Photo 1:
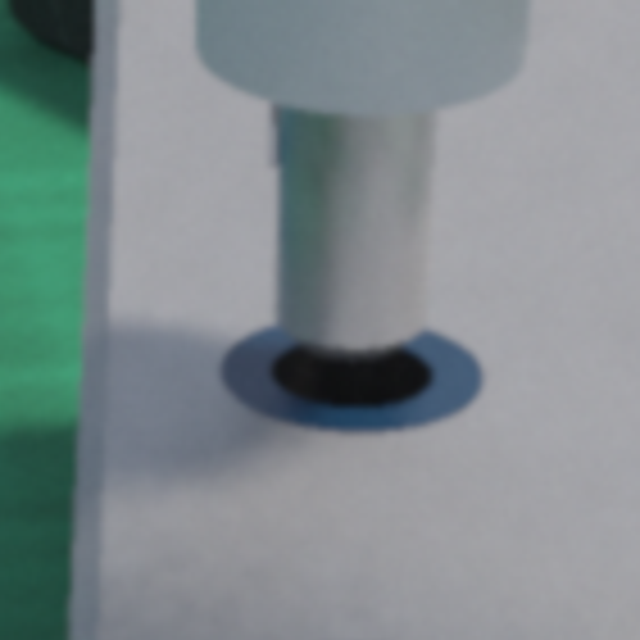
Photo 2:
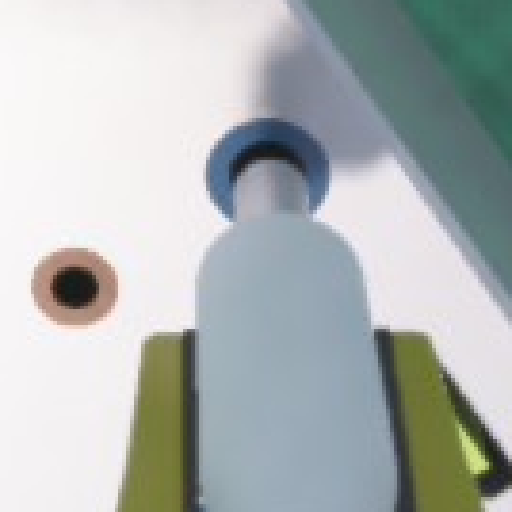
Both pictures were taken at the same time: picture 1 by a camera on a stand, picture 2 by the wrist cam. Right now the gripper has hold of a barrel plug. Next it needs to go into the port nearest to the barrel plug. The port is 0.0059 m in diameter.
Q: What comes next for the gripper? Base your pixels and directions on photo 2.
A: It's lined up and straight, so guide it straight in.
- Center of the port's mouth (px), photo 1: (351, 374)
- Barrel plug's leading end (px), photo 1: (349, 336)
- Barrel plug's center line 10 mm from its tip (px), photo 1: (360, 74)
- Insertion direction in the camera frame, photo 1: [-0.02, 0.84, 0.55]
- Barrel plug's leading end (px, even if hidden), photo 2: (270, 187)
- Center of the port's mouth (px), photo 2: (267, 175)
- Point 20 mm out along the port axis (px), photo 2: (283, 371)
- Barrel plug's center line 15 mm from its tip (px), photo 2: (284, 331)
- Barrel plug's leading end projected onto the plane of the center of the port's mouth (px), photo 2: (269, 174)
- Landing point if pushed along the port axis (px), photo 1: (347, 373)
